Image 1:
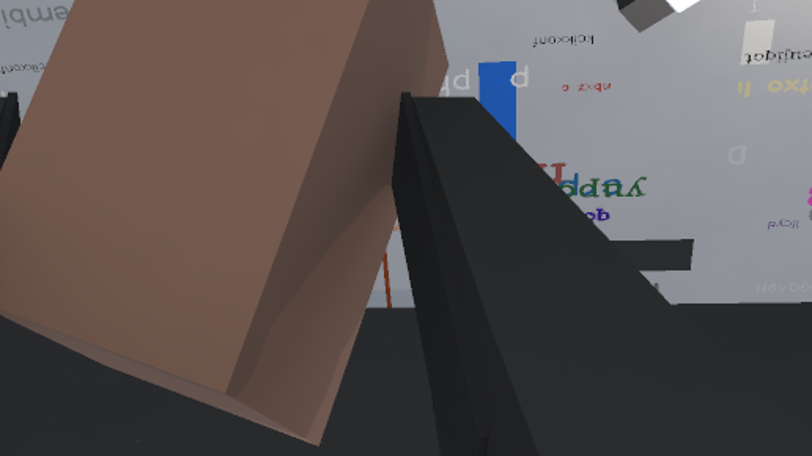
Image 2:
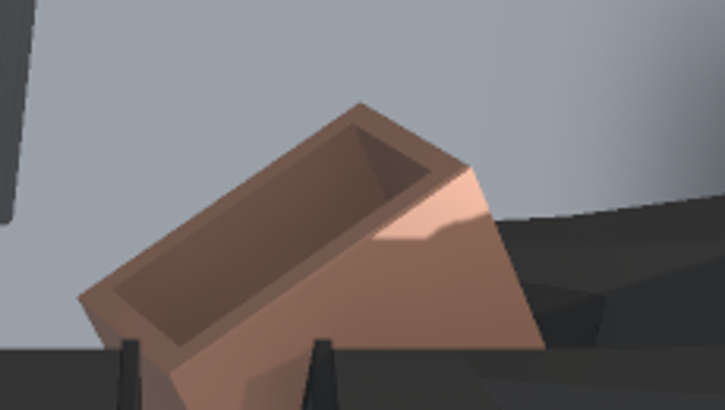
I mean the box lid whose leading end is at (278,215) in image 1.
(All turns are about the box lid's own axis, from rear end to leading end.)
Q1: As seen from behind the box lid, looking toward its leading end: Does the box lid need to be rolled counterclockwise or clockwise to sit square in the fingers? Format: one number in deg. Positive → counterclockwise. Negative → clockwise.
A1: +22
